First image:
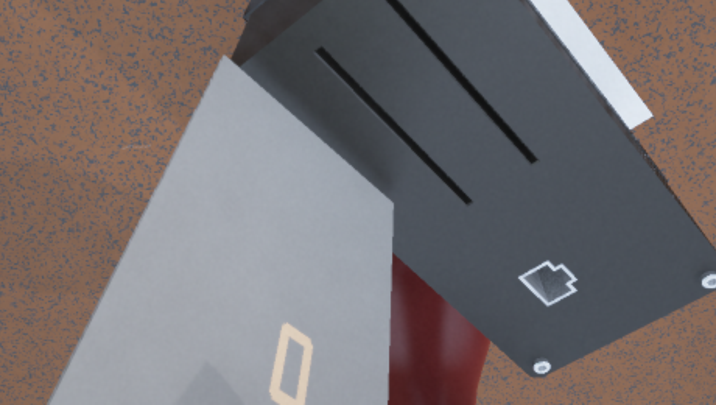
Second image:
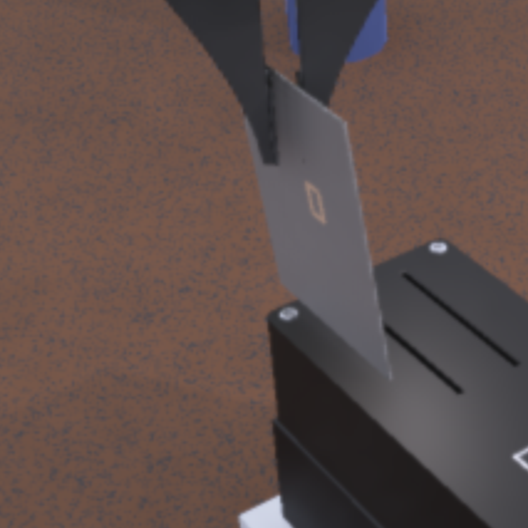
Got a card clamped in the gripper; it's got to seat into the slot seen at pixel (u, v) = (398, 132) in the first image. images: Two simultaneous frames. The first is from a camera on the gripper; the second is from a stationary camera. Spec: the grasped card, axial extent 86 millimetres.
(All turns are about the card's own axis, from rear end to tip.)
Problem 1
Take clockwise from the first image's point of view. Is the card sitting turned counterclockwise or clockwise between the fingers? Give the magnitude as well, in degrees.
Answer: counterclockwise, 29°

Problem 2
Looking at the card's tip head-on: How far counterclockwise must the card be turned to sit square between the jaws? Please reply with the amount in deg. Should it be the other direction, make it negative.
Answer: 29
